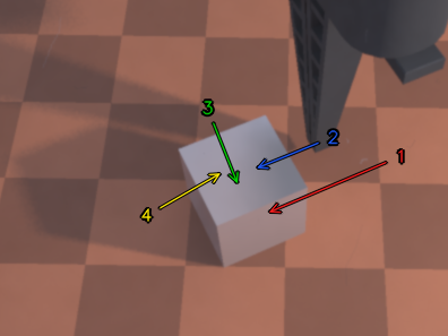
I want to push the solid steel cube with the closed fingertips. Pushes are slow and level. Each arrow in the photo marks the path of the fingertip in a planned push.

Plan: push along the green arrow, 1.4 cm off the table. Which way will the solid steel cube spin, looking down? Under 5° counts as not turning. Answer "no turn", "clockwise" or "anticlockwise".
no turn

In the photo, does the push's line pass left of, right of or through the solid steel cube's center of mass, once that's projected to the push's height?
Through it

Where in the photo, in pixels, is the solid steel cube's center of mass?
[244, 192]

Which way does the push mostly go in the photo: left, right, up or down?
down

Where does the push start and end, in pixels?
From [213, 123] to [236, 181]
